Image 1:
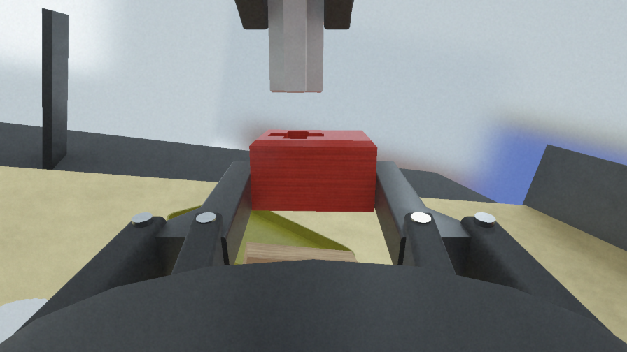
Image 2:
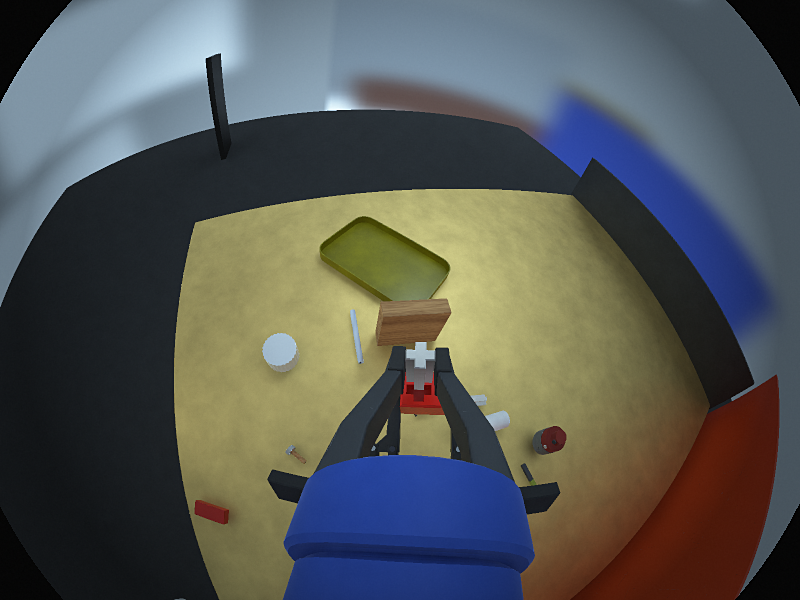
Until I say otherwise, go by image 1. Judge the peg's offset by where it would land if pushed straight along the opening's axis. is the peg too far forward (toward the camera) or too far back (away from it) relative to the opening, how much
too far back, 3.7 mm
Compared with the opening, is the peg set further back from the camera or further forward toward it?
Further back
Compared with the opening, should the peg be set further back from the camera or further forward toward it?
Further forward
